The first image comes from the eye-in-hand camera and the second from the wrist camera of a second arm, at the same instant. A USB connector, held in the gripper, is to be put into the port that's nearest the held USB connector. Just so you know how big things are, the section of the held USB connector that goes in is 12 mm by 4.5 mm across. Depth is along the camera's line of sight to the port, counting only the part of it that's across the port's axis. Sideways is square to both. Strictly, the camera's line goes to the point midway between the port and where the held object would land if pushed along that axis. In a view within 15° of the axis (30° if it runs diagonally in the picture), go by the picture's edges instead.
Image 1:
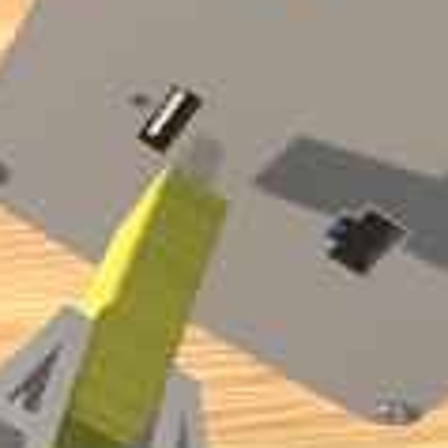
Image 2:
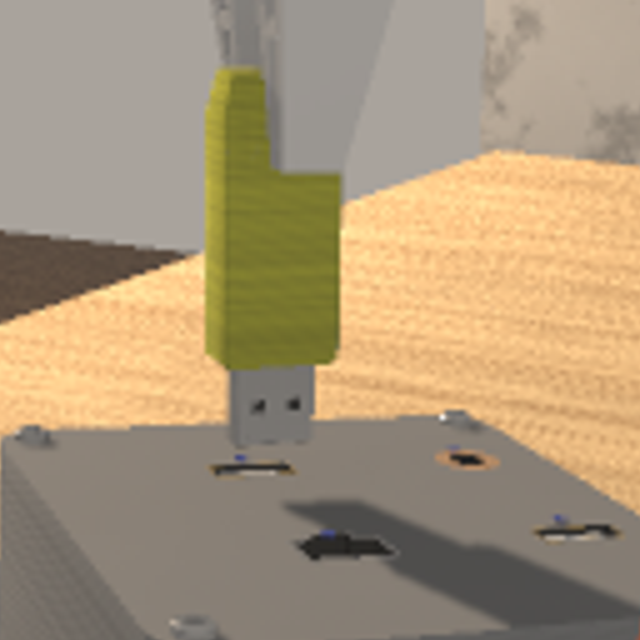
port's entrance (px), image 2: (252, 470)
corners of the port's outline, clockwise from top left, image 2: (207, 466), (285, 463), (297, 473), (218, 476)

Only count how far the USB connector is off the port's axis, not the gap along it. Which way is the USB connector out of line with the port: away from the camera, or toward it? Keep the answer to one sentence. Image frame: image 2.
It is out of line toward the camera.

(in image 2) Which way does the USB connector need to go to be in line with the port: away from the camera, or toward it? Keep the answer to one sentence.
It needs to go away from the camera.
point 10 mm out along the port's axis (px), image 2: (256, 404)

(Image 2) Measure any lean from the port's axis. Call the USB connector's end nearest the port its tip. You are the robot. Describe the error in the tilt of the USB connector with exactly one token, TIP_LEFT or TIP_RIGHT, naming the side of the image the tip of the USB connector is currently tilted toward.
TIP_RIGHT
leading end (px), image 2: (269, 440)
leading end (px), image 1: (193, 165)
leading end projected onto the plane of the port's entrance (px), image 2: (266, 481)
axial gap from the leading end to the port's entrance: 6 mm
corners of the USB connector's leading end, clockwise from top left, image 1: (200, 131), (227, 148), (187, 197), (161, 181)
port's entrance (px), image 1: (169, 119)
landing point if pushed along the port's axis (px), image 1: (203, 140)
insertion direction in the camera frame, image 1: [0.05, -0.57, 0.82]
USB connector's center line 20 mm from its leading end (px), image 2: (272, 304)

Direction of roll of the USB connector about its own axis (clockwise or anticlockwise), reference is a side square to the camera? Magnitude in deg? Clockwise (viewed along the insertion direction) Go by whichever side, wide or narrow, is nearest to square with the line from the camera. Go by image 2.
Can't tell exactly from this view: probably between 1° clockwise and 28° anticlockwise. I'd look again from closer, or from another side.
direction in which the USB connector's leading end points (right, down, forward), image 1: [0.07, -0.59, 0.80]
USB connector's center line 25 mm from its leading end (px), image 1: (144, 285)
